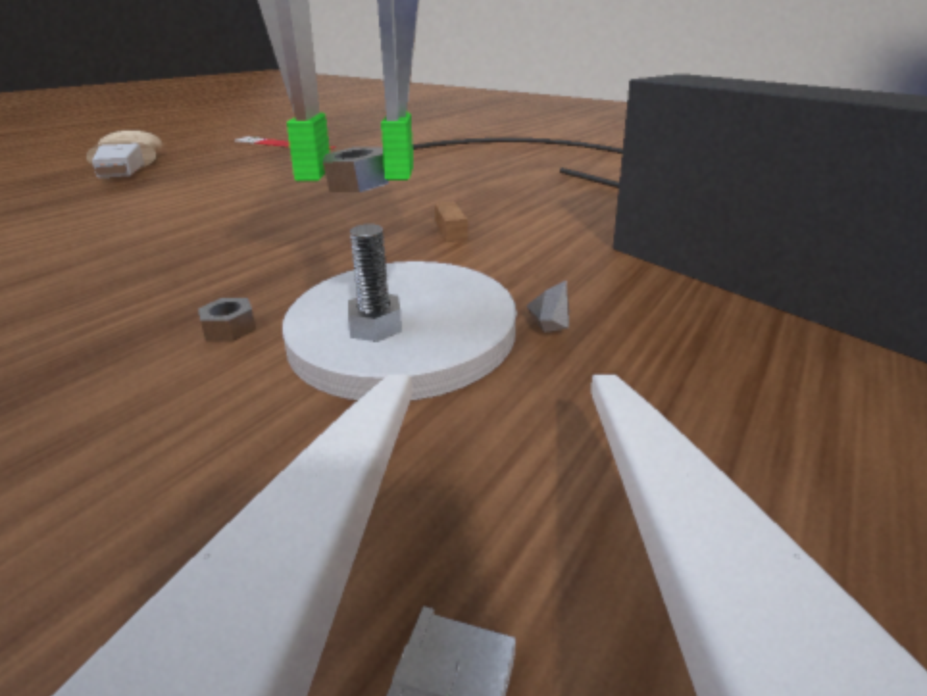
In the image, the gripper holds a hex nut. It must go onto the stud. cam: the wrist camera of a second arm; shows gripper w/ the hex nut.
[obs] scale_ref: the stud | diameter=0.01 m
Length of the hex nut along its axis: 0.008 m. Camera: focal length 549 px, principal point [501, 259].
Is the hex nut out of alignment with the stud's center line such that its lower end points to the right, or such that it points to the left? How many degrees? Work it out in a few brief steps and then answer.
Lower end at [359, 183]
10 mm back along its center line: [352, 148]
If it were straight, that would be at [356, 148]
The difference has a component of 3.6 px to the left
At about 3.77 px/mm, that's 3.6 / 3.77 = 1.0 mm
Its upper end leans asin(1.0 / 10) = 6° that way, so its lower end points to the right
Answer: right, 6 deg
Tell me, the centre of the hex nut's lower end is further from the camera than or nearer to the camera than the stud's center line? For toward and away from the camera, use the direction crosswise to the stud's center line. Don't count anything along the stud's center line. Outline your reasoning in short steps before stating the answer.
Lower end at [359, 183], stud at [366, 229]
Gap along the axis ≈ 15.1 mm
Pushed straight on, it lands at [364, 233]
Its miss has a component of 4.3 px nearer to the camera
Scale that way ≈ 1.2 px/mm
Offset = 4.3 / 1.2 = 3.6 mm
Answer: nearer
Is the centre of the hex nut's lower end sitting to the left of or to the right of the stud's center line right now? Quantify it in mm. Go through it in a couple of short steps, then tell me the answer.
Lower end at [359, 183], stud at [366, 229]
Gap along the axis ≈ 15.1 mm
Pushed straight on, it lands at [364, 233]
Its miss has a component of 2.6 px to the left
Scale that way ≈ 3.49 px/mm
Offset = 2.6 / 3.49 = 0.7 mm
Answer: left, 0.7 mm
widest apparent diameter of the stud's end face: 33 px
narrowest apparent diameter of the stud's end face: 11 px
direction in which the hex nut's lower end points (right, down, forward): [0.08, 0.91, 0.41]
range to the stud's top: 16.9 cm
